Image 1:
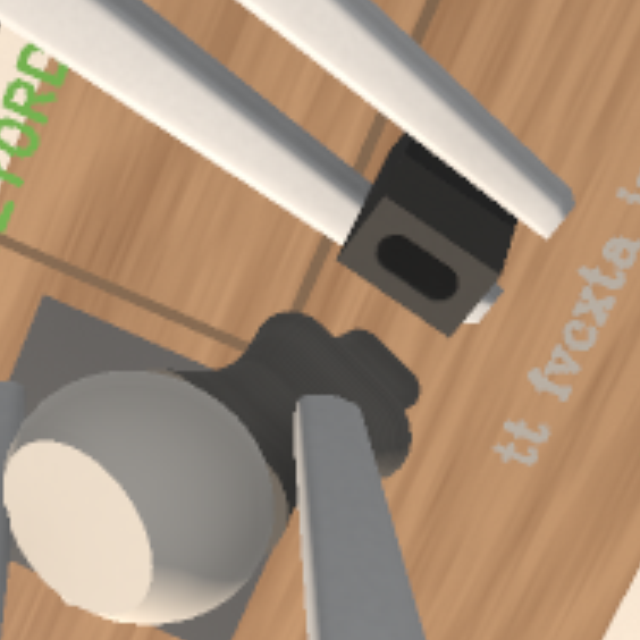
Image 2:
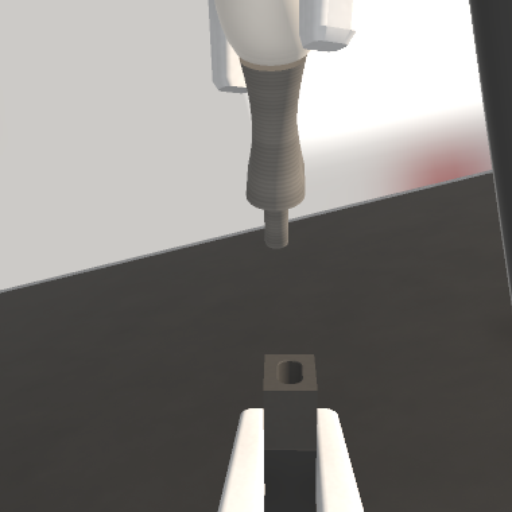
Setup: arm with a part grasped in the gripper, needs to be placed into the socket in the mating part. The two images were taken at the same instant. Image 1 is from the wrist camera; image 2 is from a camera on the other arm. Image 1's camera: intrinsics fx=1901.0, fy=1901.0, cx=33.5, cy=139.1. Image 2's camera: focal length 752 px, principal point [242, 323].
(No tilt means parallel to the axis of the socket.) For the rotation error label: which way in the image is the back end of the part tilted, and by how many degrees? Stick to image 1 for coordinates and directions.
Left, 19°
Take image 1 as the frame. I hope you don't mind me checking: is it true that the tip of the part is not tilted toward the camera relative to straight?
Yes
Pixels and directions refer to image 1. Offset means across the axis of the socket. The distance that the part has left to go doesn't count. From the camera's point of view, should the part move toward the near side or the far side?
Toward the far side.
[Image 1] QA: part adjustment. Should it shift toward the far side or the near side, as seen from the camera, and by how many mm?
Far side, 2 mm
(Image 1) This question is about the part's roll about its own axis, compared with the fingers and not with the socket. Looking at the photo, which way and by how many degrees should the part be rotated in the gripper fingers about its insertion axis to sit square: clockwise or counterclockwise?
counterclockwise, 35°
